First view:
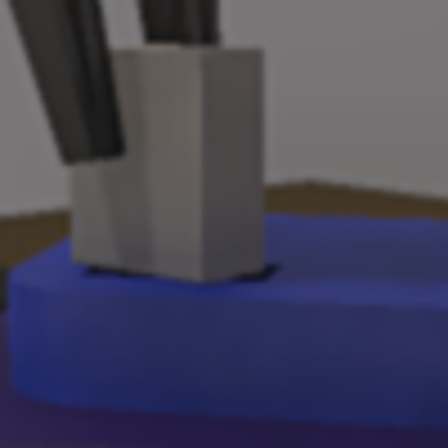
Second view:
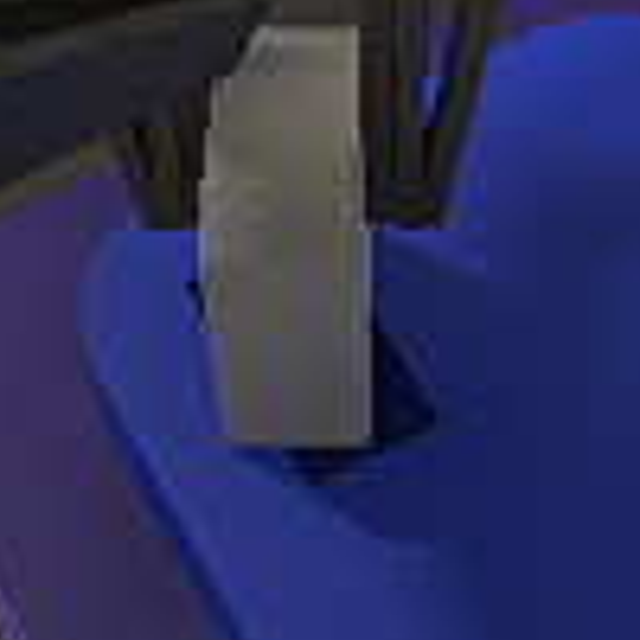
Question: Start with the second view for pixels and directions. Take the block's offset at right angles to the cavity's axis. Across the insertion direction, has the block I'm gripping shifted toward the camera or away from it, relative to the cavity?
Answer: It has shifted away from the camera.
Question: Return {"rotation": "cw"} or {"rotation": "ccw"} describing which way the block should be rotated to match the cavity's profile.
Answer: {"rotation": "ccw"}
